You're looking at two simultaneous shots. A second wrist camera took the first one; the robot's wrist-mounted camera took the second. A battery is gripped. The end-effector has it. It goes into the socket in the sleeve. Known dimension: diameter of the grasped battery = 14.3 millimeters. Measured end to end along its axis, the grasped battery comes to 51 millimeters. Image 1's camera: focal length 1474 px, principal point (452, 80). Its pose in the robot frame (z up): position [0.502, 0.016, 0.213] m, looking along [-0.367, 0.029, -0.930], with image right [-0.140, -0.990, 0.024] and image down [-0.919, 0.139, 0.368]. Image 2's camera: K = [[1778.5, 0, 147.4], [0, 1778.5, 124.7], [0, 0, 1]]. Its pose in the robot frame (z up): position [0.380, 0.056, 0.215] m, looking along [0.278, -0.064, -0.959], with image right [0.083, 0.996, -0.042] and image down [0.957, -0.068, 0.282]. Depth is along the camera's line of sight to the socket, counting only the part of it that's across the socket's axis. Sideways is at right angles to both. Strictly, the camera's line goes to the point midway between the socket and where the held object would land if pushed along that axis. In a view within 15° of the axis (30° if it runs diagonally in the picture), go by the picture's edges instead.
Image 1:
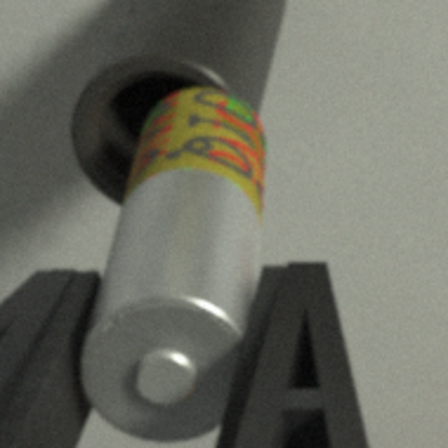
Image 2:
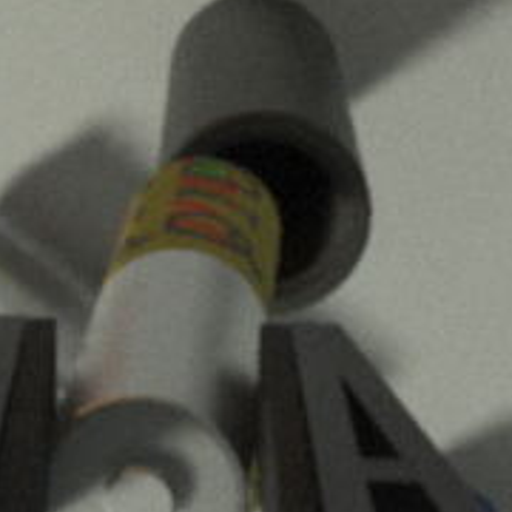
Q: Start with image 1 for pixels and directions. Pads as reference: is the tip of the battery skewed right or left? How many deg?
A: Left, 6 degrees

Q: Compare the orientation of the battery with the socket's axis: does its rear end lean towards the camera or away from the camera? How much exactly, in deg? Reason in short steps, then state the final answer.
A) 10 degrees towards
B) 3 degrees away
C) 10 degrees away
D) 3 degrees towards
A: Tip at (204, 144)
50 mm back along its center line: (166, 372)
If it were straight, that would be at (125, 388)
The difference has a component of 26.2 px towards the camera
At about 10.18 px/mm, that's 26.2 / 10.18 = 2.6 mm
Its rear end leans asin(2.6 / 50) = 3° that way, so its tip points away from the camera
=> D

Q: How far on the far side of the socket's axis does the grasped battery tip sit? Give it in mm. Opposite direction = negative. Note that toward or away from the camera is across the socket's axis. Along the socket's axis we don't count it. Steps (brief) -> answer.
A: Image 1: tip at (204, 144), socket at (160, 139)
Image 2: tip at (203, 228), socket at (262, 216)
Let g be the gap along the axis, d the offset away from image 1's camera, and s the offset to the right in image 1
s ≈ 4.9 mm
In image 1 it looks -1.1 mm out along the axis: 0.43 g + 0.9 d - 0.03 s = -1.1
In image 2 it looks 0.8 mm out along the axis: 0.33 g - 0.82 d - 0.46 s = 0.8
Solving: g = 3.0 mm, d = -2.5 mm
=> -2.5

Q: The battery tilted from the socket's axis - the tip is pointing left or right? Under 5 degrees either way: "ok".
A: ok
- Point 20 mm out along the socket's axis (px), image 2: (266, 295)
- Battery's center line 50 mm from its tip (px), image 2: (141, 493)
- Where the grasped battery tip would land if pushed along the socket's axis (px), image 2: (204, 218)
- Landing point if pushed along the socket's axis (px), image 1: (207, 134)
